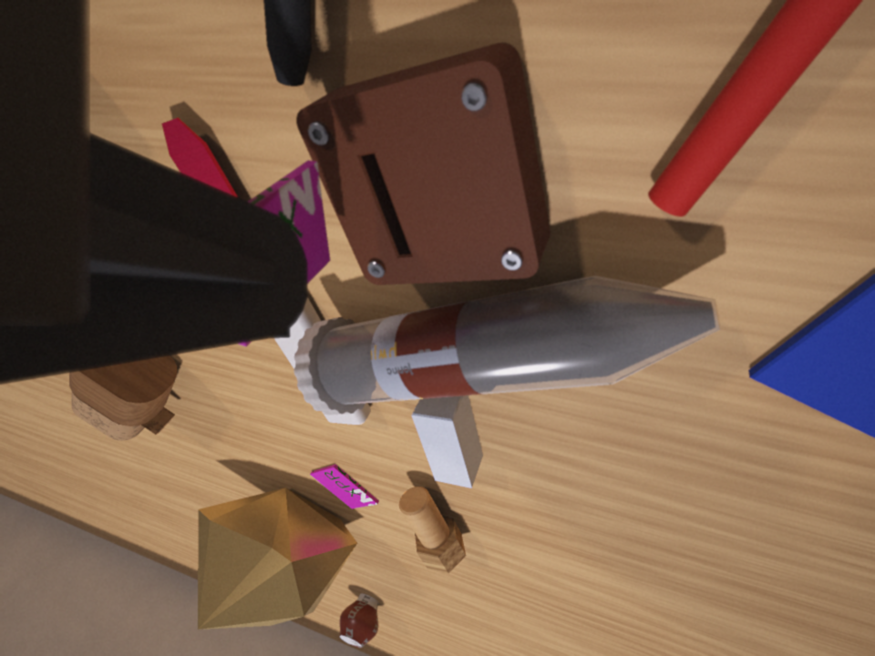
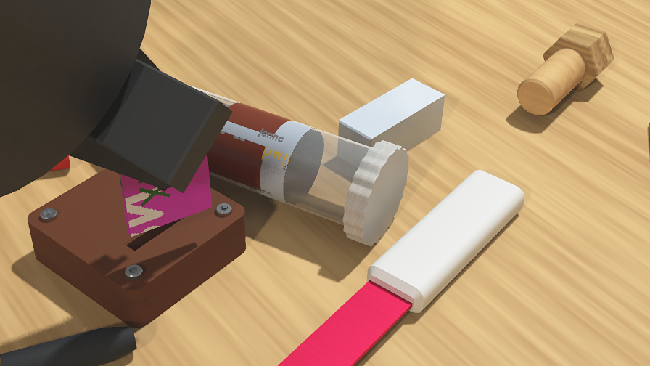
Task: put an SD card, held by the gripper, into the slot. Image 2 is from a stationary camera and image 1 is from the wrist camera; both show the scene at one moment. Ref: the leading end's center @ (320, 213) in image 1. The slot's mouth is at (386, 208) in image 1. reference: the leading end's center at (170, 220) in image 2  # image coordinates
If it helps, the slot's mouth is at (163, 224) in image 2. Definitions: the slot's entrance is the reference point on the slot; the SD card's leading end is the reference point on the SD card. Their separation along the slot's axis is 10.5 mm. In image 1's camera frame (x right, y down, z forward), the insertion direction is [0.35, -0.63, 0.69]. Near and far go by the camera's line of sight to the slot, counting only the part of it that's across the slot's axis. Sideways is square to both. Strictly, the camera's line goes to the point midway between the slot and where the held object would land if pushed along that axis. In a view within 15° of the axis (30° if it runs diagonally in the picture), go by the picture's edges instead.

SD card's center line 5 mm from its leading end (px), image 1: (308, 224)
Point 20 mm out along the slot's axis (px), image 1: (345, 254)
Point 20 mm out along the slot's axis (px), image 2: (158, 169)
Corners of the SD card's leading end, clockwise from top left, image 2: (128, 233), (208, 203), (211, 207), (131, 237)
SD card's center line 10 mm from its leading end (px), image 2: (167, 192)
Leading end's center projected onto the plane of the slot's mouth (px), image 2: (173, 248)
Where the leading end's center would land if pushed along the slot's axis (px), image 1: (343, 192)
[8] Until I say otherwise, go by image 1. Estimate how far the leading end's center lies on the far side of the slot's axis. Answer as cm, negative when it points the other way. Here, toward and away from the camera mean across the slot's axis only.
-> 0.60
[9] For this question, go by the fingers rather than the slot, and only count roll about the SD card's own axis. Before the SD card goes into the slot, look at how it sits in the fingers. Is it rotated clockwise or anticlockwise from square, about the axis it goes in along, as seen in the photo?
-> It's rotated clockwise from square.
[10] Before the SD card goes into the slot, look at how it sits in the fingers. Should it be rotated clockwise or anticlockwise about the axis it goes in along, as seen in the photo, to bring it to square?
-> It should be rotated anticlockwise.
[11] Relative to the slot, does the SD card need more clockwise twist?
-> No.
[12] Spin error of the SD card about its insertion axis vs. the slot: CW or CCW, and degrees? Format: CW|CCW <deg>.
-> CW 19
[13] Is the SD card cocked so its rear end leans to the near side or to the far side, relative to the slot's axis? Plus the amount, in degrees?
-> 1 degree to the near side
